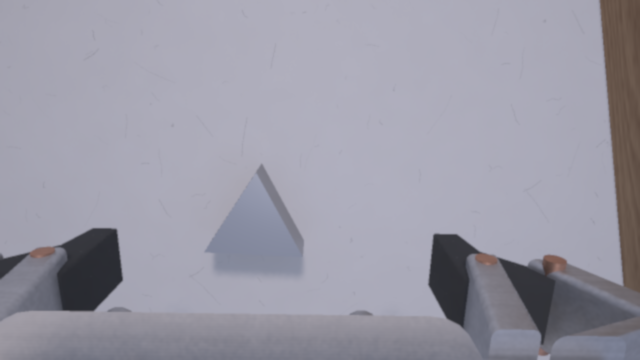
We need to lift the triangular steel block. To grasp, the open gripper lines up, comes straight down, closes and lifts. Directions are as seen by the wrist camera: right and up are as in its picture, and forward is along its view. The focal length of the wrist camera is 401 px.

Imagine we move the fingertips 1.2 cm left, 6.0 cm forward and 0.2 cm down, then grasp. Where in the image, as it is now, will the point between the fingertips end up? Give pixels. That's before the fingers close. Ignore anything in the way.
(262, 235)

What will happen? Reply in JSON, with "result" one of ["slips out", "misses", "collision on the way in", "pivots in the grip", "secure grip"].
{"result": "secure grip"}
